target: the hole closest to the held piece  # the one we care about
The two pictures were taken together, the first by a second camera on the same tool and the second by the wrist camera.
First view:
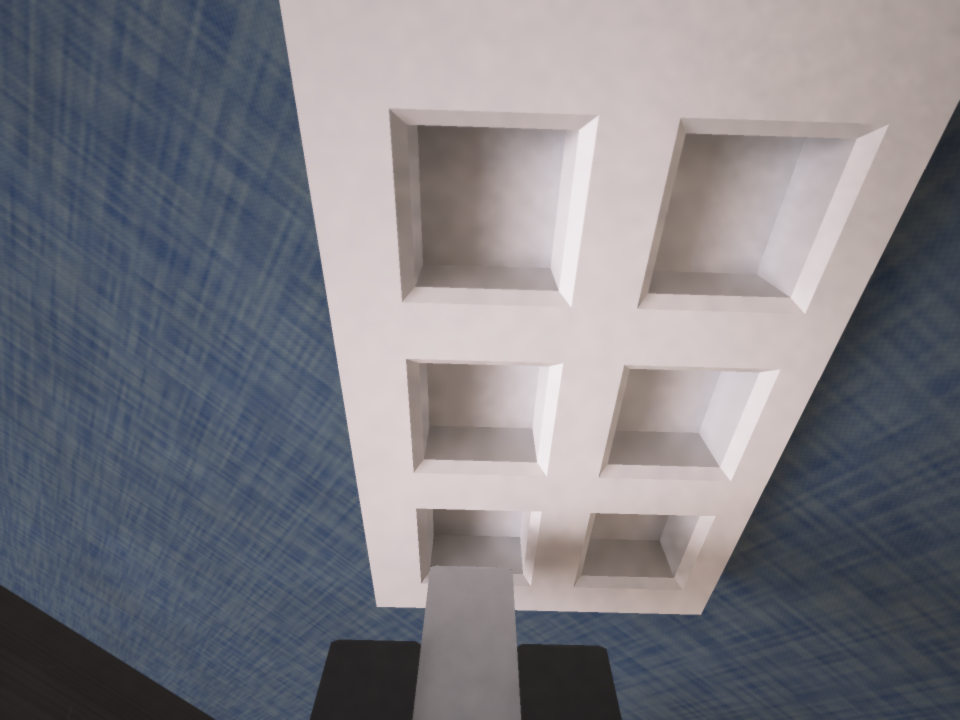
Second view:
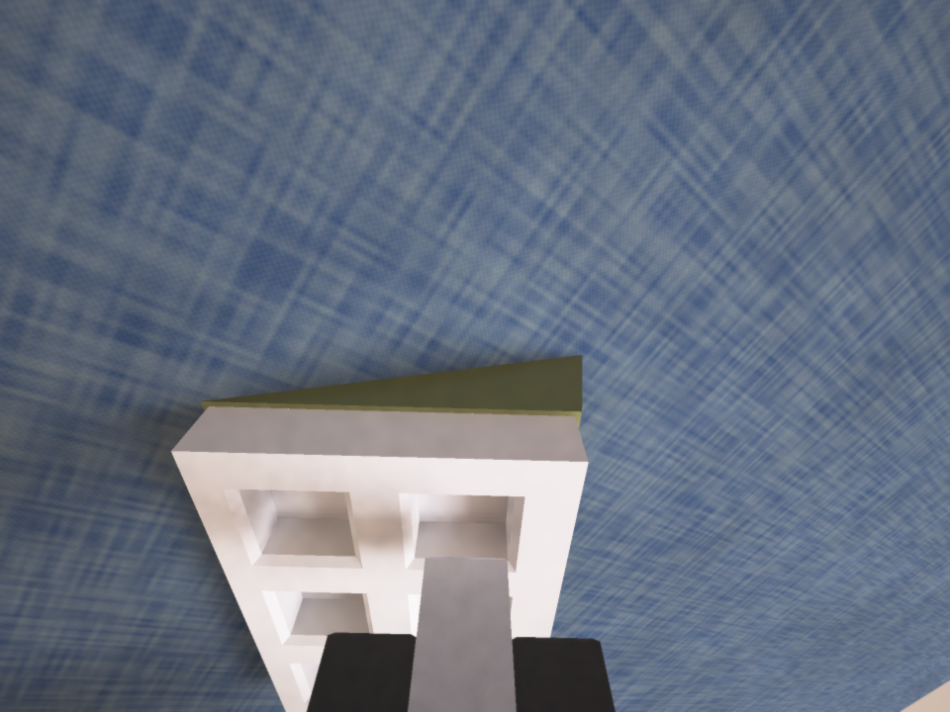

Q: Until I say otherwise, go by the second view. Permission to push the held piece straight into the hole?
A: Yes. It's lined up and straight, so guide it straight in.
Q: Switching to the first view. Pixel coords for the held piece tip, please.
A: [470, 587]
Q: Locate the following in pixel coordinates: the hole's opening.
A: [477, 550]
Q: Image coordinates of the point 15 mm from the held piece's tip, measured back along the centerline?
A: [468, 681]
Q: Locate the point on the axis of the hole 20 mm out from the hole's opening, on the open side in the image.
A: [475, 660]
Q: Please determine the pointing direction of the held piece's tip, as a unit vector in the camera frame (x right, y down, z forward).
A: [0.01, -0.52, 0.86]
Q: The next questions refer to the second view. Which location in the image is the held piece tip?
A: [465, 577]
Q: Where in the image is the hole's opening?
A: [461, 535]
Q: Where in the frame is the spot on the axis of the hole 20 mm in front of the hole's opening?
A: [457, 645]
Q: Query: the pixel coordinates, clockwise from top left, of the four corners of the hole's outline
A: [408, 499], [515, 502], [508, 567], [413, 565]
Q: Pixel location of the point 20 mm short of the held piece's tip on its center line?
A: [462, 710]
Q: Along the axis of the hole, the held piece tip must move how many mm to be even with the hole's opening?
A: 8.3 mm
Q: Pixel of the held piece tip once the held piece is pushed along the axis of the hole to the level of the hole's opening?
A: [466, 538]
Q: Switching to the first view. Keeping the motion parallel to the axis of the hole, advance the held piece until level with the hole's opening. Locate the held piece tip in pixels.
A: [471, 547]
